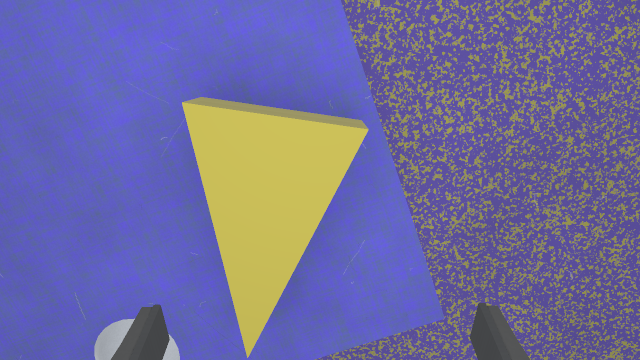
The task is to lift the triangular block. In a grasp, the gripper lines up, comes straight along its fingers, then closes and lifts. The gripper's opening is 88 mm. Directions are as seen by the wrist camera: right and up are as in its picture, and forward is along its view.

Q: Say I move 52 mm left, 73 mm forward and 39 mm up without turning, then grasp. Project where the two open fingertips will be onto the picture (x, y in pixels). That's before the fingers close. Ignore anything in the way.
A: (111, 183) and (303, 182)

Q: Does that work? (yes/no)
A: no
